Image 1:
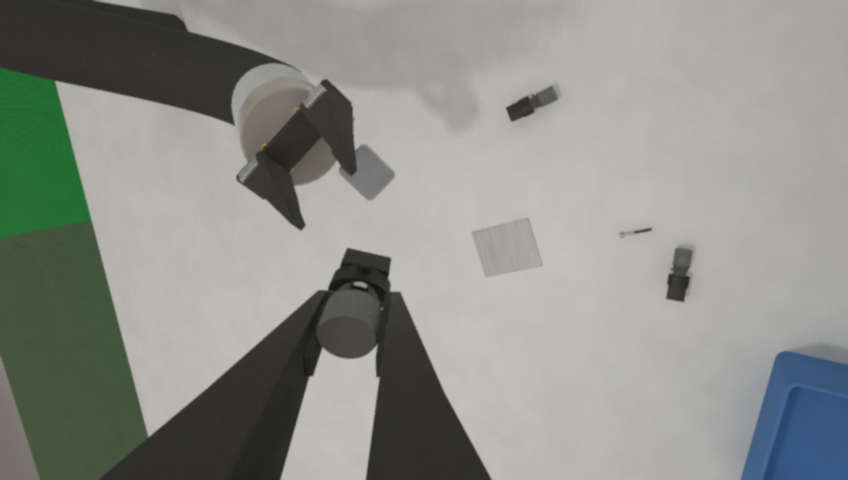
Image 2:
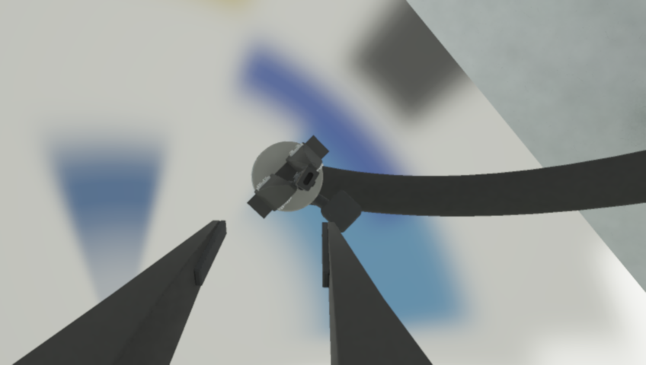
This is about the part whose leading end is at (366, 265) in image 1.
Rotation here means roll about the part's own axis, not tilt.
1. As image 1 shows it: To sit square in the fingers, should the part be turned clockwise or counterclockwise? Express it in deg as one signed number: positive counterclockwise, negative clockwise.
13

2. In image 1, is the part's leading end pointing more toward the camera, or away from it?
Away

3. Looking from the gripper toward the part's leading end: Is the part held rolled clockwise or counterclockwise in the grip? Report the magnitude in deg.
Clockwise, 13°

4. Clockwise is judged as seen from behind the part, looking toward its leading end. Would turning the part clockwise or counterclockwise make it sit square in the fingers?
Counterclockwise
